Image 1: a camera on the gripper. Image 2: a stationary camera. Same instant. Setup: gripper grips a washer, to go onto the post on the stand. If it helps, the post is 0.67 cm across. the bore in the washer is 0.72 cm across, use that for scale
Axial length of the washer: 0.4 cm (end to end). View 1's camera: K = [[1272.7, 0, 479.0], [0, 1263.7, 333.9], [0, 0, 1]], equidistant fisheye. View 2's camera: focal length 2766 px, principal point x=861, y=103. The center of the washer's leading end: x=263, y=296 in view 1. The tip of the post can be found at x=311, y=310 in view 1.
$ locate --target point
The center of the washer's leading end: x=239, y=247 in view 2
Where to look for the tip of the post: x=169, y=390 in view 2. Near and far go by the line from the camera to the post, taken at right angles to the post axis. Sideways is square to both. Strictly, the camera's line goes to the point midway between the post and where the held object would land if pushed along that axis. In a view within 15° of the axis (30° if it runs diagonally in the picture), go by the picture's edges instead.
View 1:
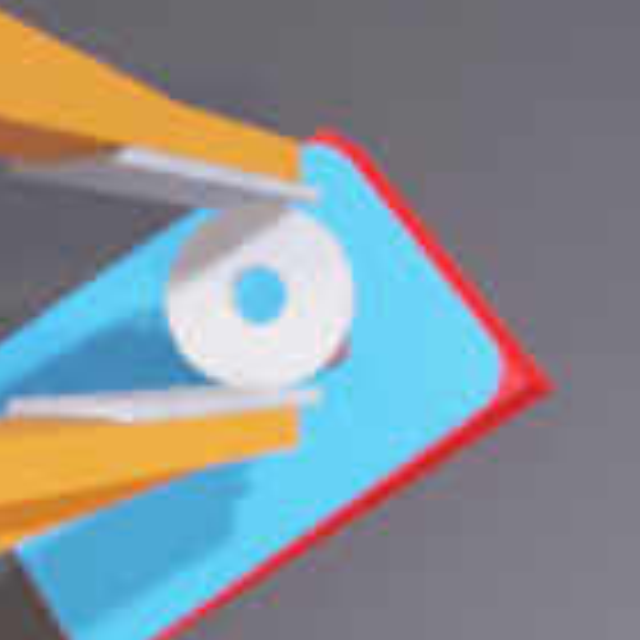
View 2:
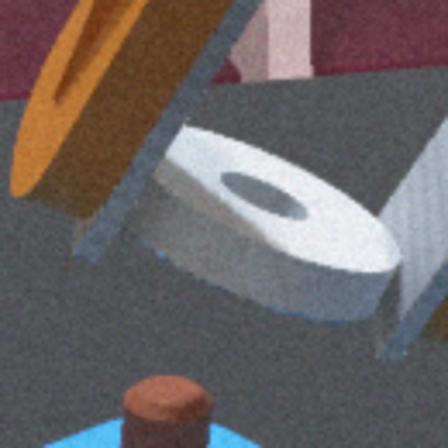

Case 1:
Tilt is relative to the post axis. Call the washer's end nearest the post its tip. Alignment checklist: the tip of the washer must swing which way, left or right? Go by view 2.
right
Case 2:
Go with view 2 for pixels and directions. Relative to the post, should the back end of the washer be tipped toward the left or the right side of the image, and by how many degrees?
Toward the left side, 20 degrees
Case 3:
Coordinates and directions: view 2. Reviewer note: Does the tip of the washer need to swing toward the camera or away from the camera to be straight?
The tip needs to swing 6° away from the camera.
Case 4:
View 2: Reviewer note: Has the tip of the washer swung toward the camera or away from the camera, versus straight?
The tip has swung 6° toward the camera.
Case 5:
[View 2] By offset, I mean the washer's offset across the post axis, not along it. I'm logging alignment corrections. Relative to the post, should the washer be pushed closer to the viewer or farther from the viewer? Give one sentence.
It should be pushed farther from the viewer.
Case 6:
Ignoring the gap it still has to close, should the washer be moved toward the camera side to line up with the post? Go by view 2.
No
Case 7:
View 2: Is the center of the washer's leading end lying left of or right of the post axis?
Right
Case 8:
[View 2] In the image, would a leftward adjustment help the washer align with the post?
Yes
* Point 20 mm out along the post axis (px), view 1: x=284, y=247
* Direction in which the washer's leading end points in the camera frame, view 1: [-0.01, 0.00, 1.00]
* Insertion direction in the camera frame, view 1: [0.03, 0.35, 0.94]
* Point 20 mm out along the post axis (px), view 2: x=190, y=150
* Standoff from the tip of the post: 13.7 mm
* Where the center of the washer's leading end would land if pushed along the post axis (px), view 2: x=223, y=411
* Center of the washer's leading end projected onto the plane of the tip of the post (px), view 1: x=283, y=336
